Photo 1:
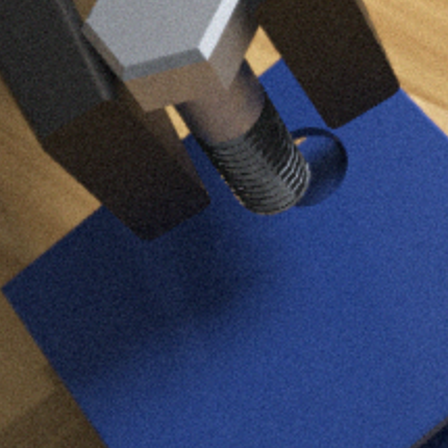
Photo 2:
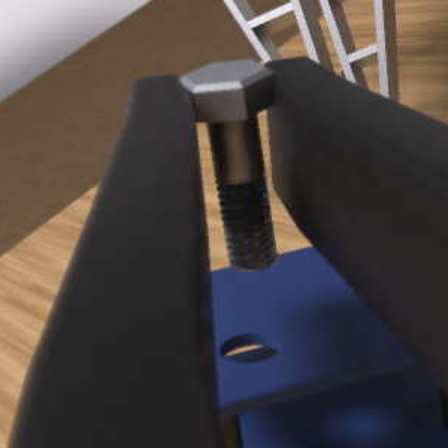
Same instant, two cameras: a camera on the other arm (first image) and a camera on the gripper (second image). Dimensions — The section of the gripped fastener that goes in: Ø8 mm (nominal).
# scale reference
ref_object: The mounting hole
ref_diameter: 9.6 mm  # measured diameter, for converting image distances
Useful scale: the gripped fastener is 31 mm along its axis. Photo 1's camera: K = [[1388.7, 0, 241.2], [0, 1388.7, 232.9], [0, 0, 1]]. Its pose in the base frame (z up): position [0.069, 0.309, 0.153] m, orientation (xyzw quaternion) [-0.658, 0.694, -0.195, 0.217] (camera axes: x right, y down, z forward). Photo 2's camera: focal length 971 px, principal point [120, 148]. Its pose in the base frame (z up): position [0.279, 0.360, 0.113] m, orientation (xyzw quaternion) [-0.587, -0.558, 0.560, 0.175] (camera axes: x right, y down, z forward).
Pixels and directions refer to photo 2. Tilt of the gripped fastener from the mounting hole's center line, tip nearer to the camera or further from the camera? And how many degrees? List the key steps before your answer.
If it were straight, the gripped fastener would be seen about 67° from end-on
It's seen about 63° from end-on
Its rear end leans 67 - 63 = 4° nearer to the camera, so its tip points further from the camera
Answer: Further, 4 degrees
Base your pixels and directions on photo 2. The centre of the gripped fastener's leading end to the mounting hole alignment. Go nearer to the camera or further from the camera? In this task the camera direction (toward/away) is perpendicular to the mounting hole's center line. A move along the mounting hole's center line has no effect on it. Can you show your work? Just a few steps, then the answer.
Photo 2: tip at [253, 261], mounting hole at [249, 347]
Photo 1: tip at [273, 182], mounting hole at [305, 166]
Let g be the gap along the axis, d the offset away from photo 2's camera, and s the offset to the right in photo 2
s ≈ 2.3 mm
In photo 2 it looks 13.2 mm out along the axis: 0.88 g + 0.47 d = 13.2
In photo 1 it looks 0.4 mm out along the axis: 0.49 g - 0.85 d + 0.16 s = 0.4
Solving: g = 11.5 mm, d = 6.6 mm
Answer: Nearer
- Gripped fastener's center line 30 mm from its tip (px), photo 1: [164, 12]
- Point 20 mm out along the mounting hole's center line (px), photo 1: [248, 80]
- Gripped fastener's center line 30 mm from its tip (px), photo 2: [225, 80]
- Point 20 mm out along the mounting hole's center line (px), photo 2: [233, 227]
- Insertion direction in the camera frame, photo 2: [0.16, 0.95, 0.27]
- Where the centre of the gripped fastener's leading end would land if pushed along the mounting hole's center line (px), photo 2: [262, 326]
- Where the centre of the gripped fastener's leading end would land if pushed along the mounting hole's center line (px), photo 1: [304, 225]
